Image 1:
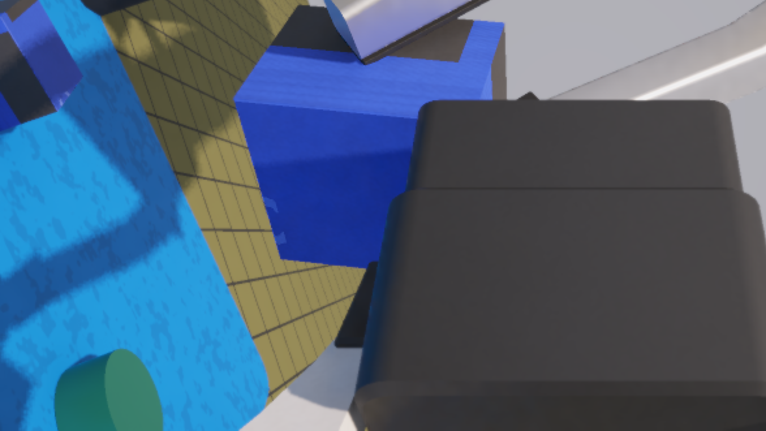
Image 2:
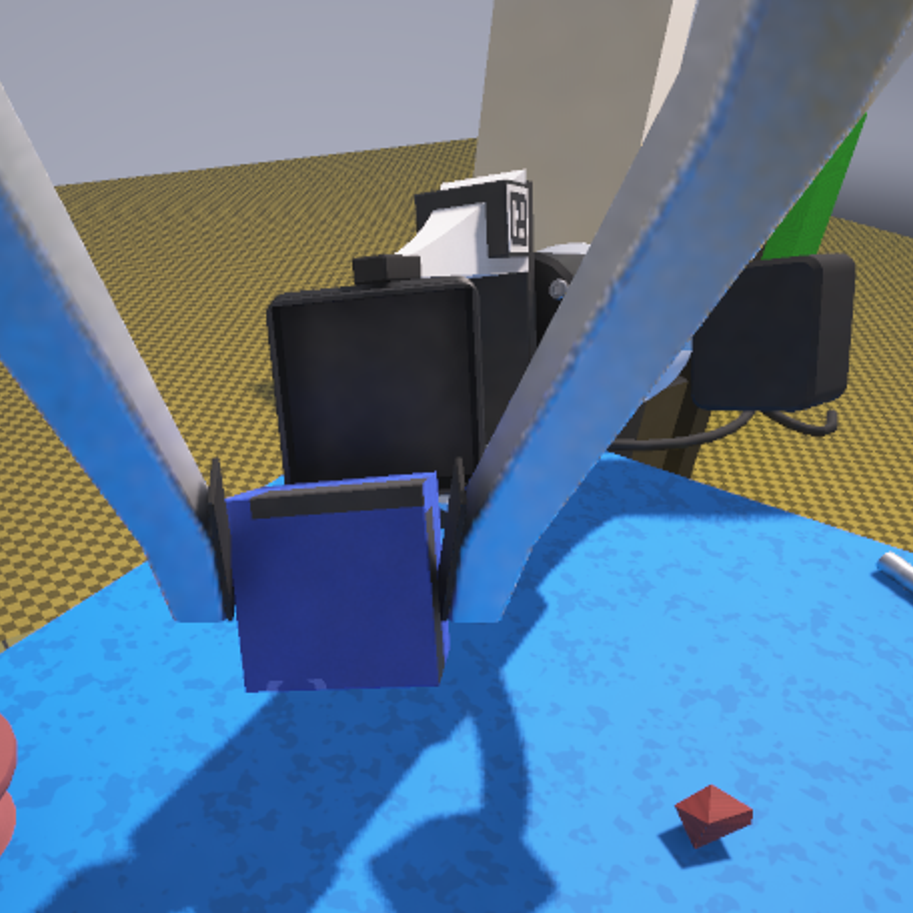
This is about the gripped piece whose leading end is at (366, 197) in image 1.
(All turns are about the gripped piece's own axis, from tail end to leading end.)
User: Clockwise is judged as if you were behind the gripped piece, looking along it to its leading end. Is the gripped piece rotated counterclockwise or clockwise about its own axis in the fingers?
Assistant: Counterclockwise
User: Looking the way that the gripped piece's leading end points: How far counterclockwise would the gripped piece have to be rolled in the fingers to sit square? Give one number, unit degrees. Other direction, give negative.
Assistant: -6
